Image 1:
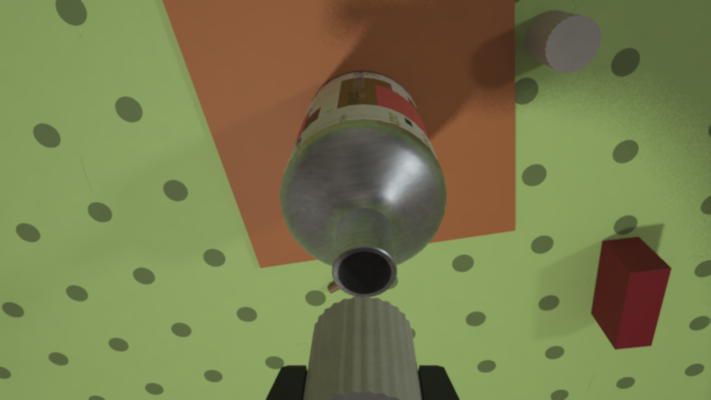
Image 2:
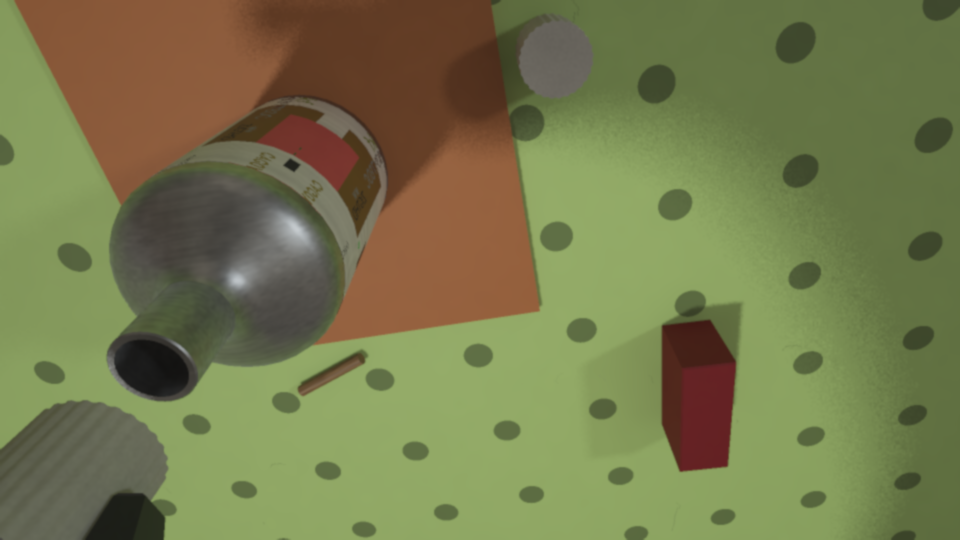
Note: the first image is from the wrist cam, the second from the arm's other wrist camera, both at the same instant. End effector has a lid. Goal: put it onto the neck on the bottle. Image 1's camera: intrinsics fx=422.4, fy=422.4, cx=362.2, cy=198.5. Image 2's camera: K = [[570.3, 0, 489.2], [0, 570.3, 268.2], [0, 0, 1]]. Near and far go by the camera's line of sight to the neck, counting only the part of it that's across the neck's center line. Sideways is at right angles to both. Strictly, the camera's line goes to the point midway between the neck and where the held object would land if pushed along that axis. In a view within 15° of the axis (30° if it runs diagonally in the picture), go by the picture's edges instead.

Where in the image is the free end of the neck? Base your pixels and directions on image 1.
(364, 273)
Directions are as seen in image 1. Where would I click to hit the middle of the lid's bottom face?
(362, 336)
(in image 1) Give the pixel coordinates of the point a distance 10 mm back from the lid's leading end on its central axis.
(362, 374)
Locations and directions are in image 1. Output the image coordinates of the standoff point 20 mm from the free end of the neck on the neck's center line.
(365, 338)
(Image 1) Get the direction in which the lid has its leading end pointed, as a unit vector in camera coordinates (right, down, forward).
[0.00, -0.42, 0.91]
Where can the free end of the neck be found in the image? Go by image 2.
(151, 369)
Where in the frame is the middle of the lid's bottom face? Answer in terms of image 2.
(100, 453)
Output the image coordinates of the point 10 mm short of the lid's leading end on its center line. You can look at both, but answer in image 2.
(55, 505)
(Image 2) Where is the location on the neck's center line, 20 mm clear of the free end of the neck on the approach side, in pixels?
(80, 456)
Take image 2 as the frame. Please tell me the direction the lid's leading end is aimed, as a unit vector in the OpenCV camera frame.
[0.00, -0.42, 0.91]
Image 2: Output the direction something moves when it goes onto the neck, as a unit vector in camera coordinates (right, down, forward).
[-0.01, -0.48, 0.88]
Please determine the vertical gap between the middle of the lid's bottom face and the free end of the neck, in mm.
16
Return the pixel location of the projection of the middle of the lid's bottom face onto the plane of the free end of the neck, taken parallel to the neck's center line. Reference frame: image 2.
(154, 384)
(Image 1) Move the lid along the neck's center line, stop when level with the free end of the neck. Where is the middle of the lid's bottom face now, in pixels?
(362, 284)
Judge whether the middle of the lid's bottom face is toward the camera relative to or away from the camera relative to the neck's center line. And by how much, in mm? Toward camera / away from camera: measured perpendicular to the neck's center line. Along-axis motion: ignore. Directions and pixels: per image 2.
3 mm away
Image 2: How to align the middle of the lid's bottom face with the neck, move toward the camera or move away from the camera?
toward
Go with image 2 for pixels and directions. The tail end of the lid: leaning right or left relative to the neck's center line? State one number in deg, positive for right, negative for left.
-3
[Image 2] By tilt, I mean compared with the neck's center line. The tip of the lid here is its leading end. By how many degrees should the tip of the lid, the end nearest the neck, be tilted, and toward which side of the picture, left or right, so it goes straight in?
3° to the left
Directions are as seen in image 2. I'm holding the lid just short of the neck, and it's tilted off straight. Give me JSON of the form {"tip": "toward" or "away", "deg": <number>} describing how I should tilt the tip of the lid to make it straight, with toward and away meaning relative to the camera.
{"tip": "toward", "deg": 2}
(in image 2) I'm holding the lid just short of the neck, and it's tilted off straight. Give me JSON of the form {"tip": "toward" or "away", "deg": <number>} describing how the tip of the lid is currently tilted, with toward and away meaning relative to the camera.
{"tip": "away", "deg": 2}
